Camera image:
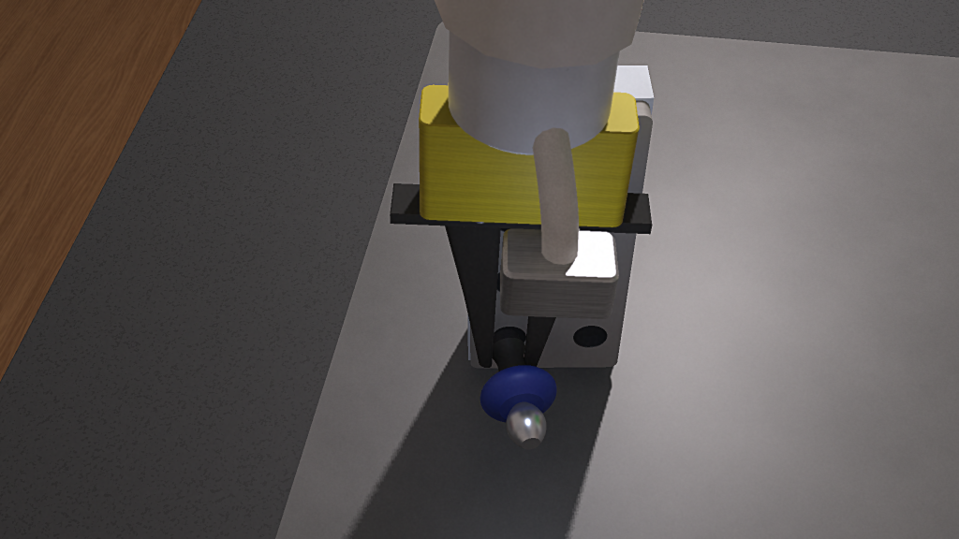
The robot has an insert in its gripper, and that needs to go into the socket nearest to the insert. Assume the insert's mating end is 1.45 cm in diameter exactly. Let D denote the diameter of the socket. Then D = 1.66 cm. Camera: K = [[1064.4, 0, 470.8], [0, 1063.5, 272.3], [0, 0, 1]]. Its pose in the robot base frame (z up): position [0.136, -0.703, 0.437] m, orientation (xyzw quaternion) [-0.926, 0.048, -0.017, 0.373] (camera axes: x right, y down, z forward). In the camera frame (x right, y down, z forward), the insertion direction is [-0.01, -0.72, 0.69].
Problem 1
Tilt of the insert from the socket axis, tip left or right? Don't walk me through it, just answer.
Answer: Left
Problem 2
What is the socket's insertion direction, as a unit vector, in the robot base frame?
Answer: [0.09, 1.00, 0.00]
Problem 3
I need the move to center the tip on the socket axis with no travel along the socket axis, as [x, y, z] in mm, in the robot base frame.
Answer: [2.4, -0.2, -2.4]
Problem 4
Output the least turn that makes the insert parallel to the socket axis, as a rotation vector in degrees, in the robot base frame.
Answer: [0, 0, -9]
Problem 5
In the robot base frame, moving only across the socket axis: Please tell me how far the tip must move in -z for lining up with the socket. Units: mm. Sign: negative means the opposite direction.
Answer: 2
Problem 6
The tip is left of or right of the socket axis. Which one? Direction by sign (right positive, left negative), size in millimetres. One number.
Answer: -2
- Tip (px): (504, 338)
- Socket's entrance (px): (509, 337)
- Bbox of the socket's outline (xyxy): [492, 326, 525, 348]
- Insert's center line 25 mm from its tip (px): (514, 377)
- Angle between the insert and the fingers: 89°
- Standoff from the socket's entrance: 3 mm
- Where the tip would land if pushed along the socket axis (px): (504, 334)
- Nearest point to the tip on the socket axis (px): (509, 341)
